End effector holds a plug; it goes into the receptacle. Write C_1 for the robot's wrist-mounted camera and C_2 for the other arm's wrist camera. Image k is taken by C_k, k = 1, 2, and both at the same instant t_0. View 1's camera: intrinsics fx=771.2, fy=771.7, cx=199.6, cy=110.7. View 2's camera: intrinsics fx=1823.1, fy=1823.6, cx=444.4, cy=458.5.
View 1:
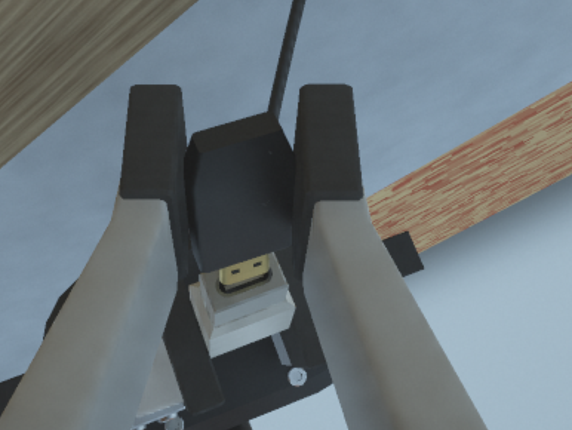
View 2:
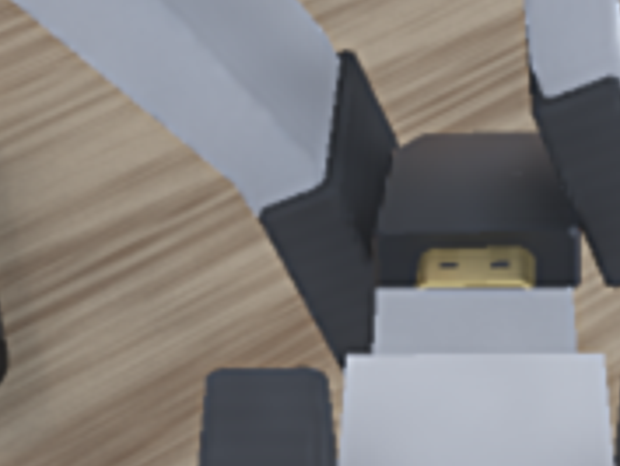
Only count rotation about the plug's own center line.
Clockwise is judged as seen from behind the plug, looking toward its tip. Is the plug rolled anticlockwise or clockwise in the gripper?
anticlockwise
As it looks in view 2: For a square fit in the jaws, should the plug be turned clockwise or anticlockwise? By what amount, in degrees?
20° anticlockwise
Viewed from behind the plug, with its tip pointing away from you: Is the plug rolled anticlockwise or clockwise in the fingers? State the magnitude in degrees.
20° anticlockwise
